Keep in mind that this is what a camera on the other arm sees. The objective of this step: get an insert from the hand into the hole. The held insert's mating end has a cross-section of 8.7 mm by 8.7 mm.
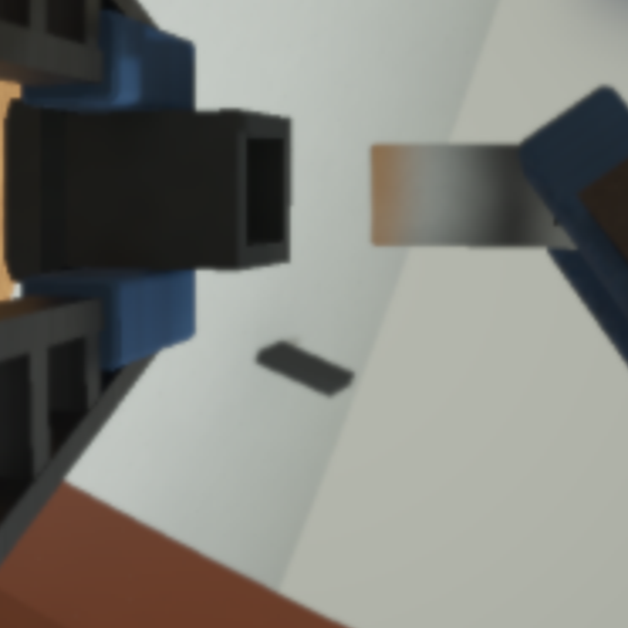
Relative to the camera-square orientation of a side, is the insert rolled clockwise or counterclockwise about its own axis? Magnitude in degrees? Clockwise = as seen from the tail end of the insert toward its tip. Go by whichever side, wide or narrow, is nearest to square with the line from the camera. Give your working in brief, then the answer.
Across its tip, its midline runs from (381, 241) to (381, 148)
Square to the camera, that would run from (381, 241) to (381, 148)
So it's rolled about 0°
=> 0°
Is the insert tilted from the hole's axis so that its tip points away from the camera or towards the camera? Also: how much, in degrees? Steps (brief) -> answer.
If it were straight, the insert would be seen about 76° from end-on
It's seen about 76° from end-on
Its tail end leans 76 - 76 = 0°
=> 0°
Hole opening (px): (266, 189)
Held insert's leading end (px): (381, 194)
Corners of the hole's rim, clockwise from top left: (247, 133), (284, 138), (284, 241), (247, 246)
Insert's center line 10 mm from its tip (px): (493, 195)
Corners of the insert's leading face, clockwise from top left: (370, 146), (392, 149), (392, 239), (370, 243)
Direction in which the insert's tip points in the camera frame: [-0.94, -0.02, 0.34]
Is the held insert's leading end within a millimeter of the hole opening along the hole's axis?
No
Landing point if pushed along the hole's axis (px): (266, 194)
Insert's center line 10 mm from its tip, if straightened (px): (493, 195)
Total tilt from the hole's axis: 1°
